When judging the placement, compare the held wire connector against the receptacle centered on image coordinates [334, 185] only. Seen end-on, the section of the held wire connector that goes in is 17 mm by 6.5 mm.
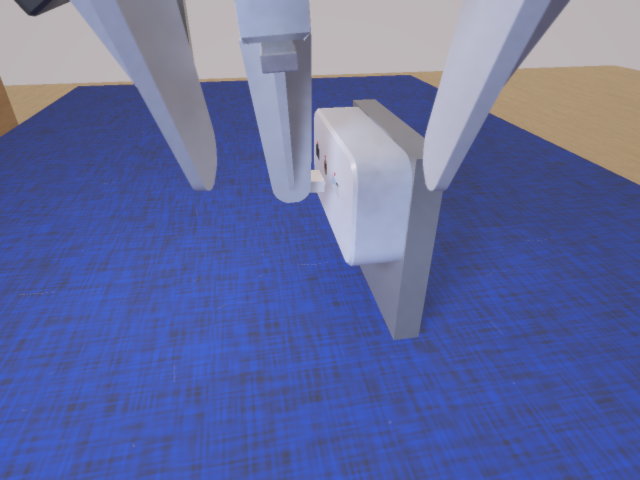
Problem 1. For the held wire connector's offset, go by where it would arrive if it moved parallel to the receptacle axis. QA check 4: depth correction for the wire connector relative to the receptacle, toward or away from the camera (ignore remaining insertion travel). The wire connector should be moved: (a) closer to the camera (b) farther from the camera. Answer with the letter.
a
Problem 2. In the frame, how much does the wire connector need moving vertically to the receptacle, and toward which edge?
3.0 mm, toward the bottom edge
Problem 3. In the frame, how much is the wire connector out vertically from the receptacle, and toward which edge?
3.0 mm, toward the top edge
